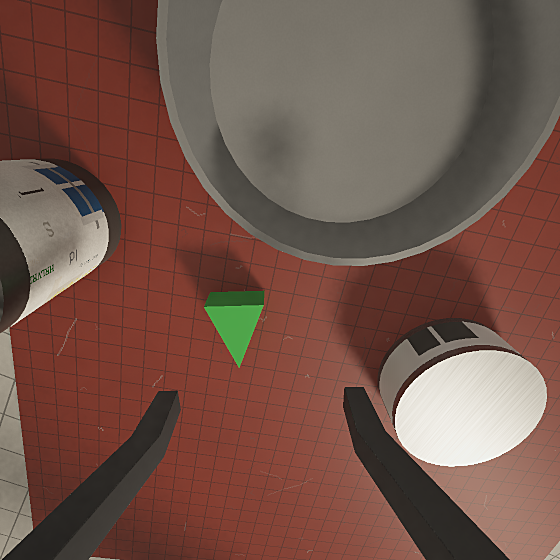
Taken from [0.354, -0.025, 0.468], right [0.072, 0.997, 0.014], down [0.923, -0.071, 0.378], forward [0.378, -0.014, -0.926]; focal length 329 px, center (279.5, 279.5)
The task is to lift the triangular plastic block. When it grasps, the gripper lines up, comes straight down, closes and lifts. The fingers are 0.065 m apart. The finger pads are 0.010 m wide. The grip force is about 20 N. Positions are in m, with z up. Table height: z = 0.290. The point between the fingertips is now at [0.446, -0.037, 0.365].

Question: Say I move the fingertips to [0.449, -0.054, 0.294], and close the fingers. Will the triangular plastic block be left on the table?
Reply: No.

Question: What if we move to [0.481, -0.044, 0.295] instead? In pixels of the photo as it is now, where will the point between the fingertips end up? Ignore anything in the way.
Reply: [260, 363]
